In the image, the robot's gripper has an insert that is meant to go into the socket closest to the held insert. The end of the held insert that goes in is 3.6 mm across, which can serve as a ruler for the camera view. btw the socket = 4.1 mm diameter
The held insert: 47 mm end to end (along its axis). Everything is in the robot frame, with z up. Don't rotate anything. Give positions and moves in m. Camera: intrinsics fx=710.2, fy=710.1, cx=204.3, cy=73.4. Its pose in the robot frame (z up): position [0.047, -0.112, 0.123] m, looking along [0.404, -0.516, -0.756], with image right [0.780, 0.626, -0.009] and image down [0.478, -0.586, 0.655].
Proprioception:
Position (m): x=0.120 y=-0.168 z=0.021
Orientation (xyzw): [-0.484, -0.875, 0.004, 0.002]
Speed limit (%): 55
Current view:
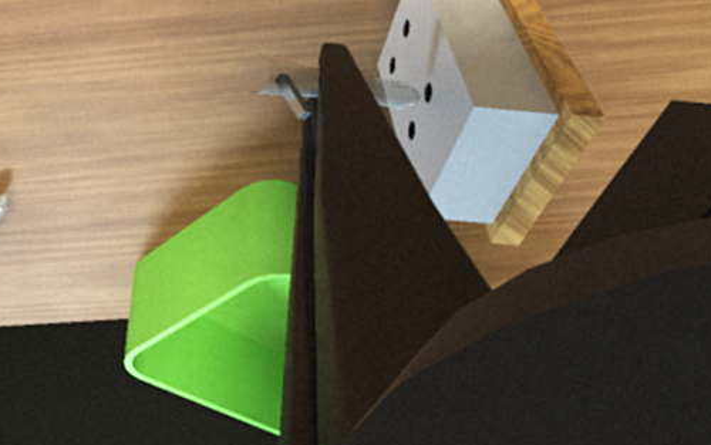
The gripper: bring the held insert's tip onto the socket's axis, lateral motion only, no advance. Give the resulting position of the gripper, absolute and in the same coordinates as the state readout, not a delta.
x=0.119 y=-0.166 z=0.022
